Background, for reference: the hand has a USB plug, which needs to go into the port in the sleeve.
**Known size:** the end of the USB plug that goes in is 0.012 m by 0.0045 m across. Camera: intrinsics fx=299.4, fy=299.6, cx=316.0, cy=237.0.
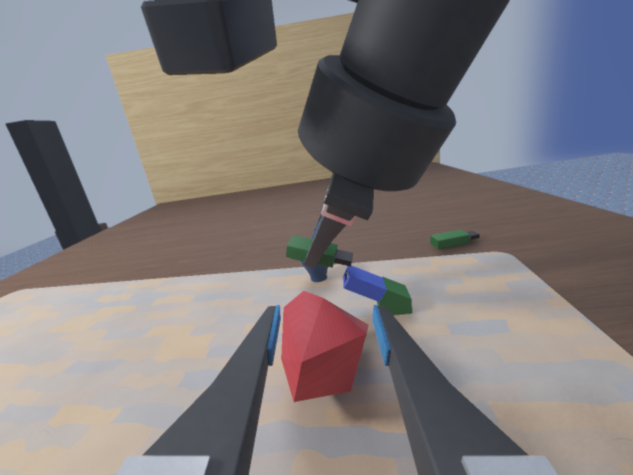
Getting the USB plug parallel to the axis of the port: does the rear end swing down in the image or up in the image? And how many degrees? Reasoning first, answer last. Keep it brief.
Tip at (352, 259)
30 mm back along its center line: (310, 250)
If it were straight, that would be at (312, 244)
The difference has a component of 6.5 px down in the image
At about 1.42 px/mm, that's 6.5 / 1.42 = 4.6 mm
Its rear end leans asin(4.6 / 30) = 9° that way, so its tip points up in the image
Answer: 9° up

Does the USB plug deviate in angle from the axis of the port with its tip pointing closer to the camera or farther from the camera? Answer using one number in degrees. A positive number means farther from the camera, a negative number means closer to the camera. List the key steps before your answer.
If it were straight, the USB plug would be seen about 77° from end-on
It's seen about 88° from end-on
Its rear end leans 88 - 77 = 11° farther from the camera, so its tip points closer to the camera
Answer: -11

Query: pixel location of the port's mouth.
(345, 275)

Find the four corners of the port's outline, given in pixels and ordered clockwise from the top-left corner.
(346, 269), (347, 277), (344, 282), (344, 274)

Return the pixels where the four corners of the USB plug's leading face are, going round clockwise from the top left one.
(353, 252), (352, 261), (350, 267), (352, 257)

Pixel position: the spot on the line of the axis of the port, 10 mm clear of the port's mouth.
(333, 270)

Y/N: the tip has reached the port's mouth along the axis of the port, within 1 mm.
Yes

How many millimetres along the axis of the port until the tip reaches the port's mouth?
1.0 mm

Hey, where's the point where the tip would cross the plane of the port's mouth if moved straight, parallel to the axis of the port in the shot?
(353, 260)
